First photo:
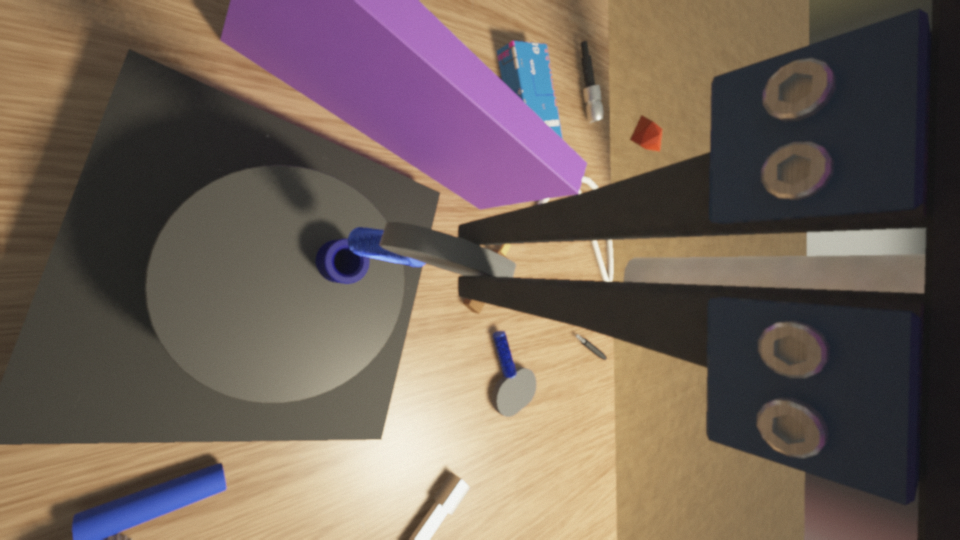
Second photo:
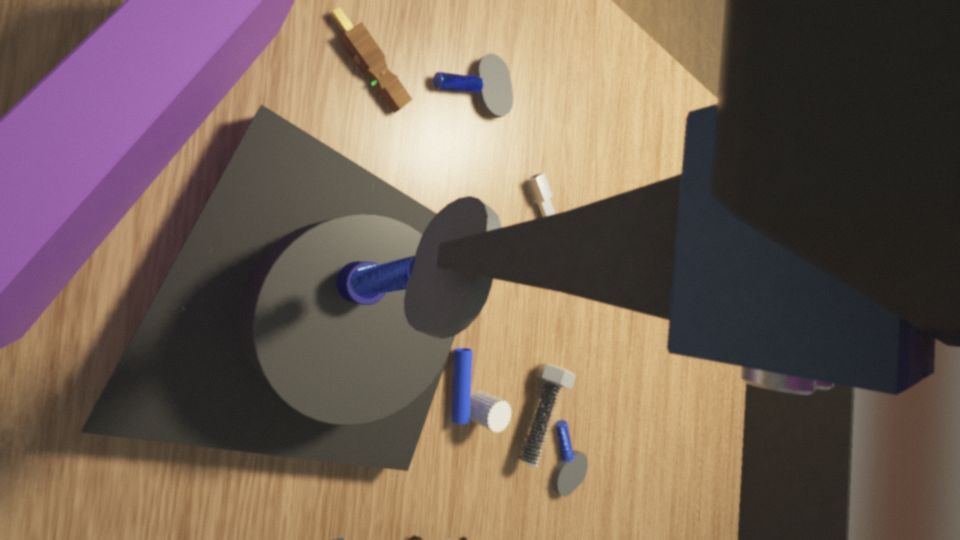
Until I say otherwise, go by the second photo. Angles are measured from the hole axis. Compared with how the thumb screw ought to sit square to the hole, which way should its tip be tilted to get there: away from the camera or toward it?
Away from the camera
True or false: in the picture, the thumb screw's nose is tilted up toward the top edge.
False
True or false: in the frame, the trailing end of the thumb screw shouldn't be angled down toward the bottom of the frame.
False
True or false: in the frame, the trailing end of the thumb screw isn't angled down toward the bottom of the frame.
True
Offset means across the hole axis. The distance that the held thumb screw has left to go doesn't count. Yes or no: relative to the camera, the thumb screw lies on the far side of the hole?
No
